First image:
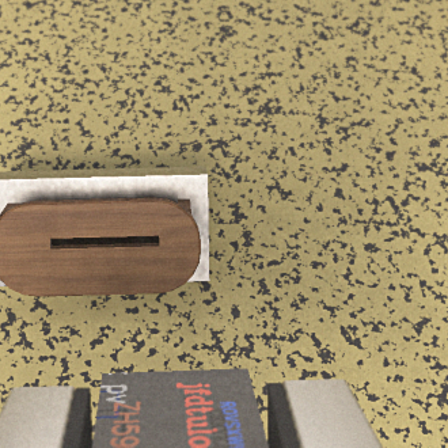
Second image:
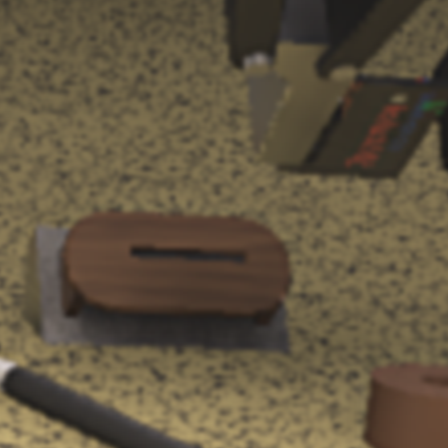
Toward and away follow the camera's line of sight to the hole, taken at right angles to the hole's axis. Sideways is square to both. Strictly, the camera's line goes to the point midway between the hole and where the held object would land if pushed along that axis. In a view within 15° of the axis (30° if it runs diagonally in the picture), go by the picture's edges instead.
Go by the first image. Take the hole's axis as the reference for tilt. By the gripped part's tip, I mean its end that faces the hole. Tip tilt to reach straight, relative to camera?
2.7° toward the camera.
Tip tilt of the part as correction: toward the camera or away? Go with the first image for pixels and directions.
As correction, the tip should be tilted 2.7° toward the camera.
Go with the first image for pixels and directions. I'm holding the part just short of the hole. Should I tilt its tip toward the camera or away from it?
Toward the camera.
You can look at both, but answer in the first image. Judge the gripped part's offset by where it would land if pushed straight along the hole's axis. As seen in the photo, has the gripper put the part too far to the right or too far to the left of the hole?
It has put it too far to the right.
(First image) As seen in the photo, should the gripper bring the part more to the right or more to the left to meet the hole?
It should bring it more to the left.
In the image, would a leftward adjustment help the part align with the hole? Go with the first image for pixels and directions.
Yes
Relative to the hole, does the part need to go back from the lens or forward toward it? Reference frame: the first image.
Forward toward the lens, 5 mm.
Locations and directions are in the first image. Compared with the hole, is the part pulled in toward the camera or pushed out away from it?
Pushed out
